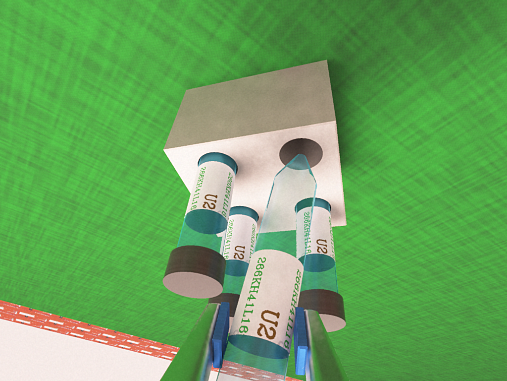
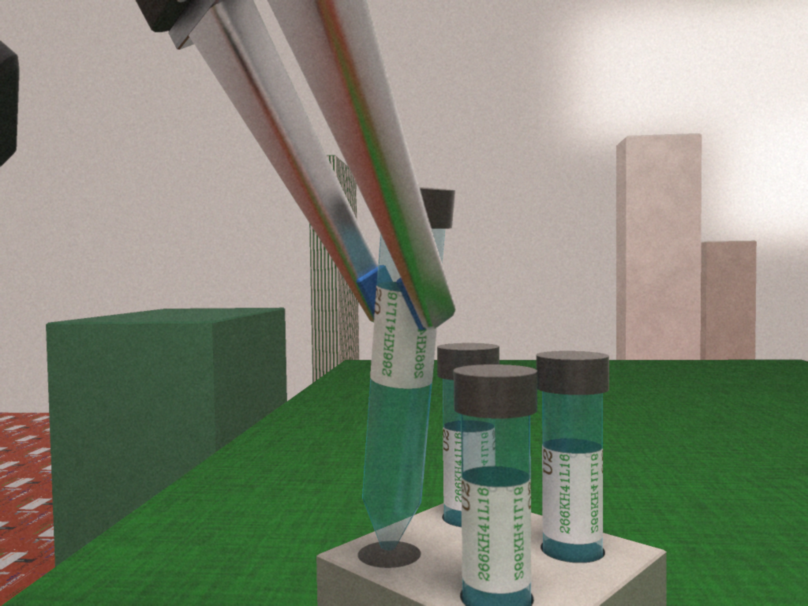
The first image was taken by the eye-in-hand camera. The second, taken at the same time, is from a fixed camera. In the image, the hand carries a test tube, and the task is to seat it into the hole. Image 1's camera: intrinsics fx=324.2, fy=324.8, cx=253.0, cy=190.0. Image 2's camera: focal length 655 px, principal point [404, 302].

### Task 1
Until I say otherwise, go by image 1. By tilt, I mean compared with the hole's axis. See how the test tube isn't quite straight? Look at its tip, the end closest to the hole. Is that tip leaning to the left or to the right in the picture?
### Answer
Right
